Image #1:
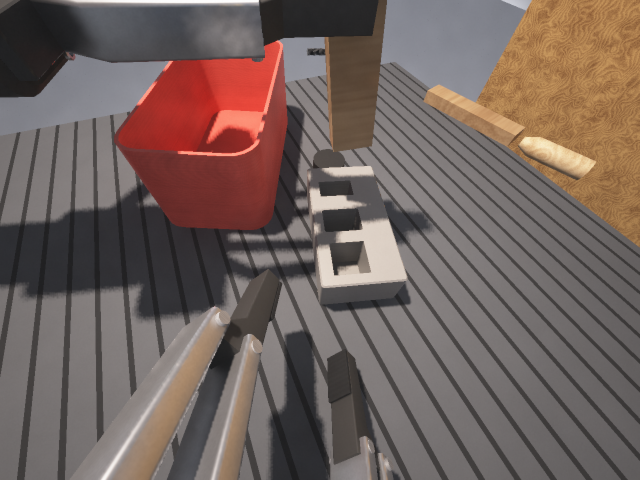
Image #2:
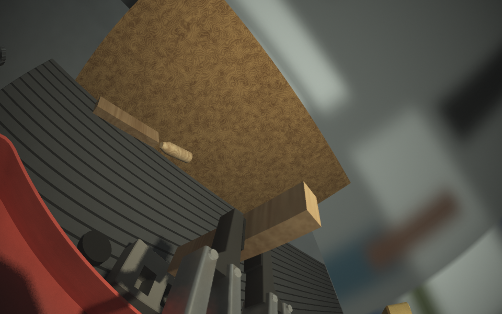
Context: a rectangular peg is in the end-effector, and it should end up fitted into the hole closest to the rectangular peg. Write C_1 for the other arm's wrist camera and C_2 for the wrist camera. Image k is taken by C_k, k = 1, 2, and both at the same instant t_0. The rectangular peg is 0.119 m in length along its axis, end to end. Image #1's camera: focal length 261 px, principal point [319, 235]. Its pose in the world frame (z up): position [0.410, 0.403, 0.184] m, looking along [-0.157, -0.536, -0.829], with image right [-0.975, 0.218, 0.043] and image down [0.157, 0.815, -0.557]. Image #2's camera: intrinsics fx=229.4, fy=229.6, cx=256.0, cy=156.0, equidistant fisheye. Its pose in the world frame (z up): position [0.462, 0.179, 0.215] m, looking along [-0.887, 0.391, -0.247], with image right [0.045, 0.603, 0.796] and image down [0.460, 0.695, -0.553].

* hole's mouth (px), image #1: [335, 188]
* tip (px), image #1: [350, 142]
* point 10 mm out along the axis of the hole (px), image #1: [337, 179]
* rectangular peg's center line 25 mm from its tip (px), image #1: [351, 105]
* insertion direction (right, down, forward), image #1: [-0.04, 0.56, 0.83]
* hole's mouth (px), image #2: [145, 280]
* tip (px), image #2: [178, 264]
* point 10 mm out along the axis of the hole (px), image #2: [151, 277]
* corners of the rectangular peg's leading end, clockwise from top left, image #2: [177, 247], [190, 257], [181, 281], [166, 271]
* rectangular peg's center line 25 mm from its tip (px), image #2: [198, 256]
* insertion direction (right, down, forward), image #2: [-0.80, 0.55, 0.25]
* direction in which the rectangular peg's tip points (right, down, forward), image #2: [-0.78, 0.52, 0.36]
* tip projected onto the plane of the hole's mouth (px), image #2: [149, 277]
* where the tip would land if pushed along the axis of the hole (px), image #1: [342, 190]

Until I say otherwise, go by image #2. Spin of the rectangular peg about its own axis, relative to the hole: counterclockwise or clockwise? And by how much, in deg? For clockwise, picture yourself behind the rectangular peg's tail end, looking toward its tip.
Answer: 1° counterclockwise

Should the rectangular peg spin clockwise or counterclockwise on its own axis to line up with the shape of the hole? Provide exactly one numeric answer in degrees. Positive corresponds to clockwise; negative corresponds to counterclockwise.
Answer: +1

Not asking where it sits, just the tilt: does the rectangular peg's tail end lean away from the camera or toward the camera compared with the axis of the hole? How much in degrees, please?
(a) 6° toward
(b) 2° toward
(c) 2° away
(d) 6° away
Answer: a

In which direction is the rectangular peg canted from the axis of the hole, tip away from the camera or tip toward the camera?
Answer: away

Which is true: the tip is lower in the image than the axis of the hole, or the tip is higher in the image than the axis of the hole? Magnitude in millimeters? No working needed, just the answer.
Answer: 0.7 mm higher

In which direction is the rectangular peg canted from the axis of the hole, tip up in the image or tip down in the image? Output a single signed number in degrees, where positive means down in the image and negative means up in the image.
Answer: -3

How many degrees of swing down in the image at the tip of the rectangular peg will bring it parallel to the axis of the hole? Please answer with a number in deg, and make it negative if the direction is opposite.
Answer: +3

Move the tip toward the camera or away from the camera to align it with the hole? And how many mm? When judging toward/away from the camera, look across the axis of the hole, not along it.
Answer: 5.5 mm toward

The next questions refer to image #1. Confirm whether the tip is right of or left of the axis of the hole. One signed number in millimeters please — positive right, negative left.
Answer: +5.5

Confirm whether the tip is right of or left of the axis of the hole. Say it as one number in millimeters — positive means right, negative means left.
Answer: +5.5
